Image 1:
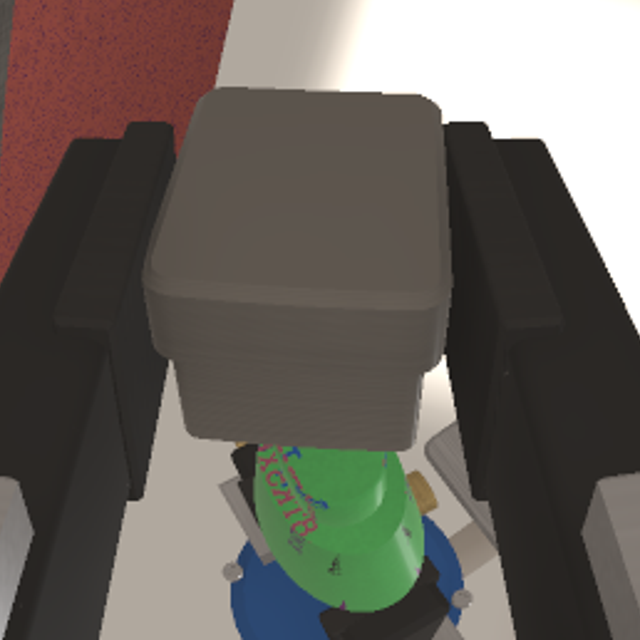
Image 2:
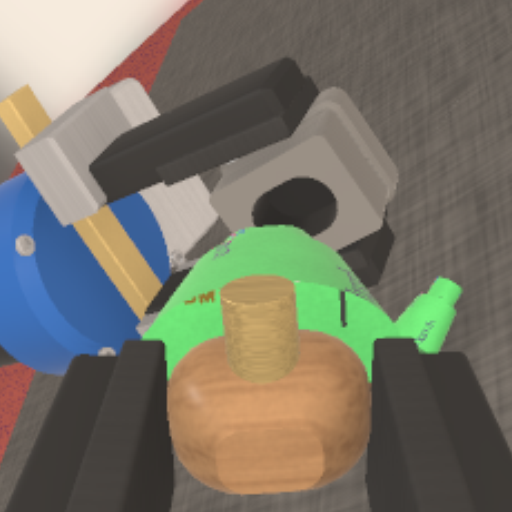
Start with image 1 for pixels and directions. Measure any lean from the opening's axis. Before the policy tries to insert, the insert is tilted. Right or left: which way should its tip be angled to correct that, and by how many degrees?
Right, 3 degrees
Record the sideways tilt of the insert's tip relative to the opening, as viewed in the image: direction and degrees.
Left, 3°
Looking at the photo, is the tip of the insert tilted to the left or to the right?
To the left.
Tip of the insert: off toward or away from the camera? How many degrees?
Toward, 16°
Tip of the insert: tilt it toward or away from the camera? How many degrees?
Away, 16°
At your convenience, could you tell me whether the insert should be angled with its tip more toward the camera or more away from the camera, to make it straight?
Away
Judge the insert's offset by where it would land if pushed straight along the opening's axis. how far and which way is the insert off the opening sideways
1.8 mm right
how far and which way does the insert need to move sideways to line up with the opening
1.8 mm left
